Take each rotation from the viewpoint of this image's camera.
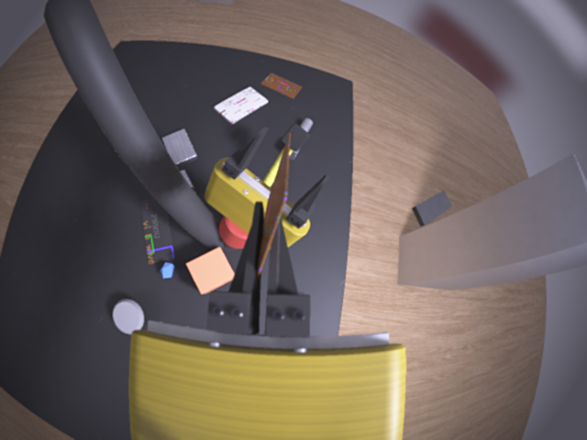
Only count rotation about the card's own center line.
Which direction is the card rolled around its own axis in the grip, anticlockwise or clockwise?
clockwise
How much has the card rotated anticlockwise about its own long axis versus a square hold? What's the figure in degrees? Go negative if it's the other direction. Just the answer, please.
-19
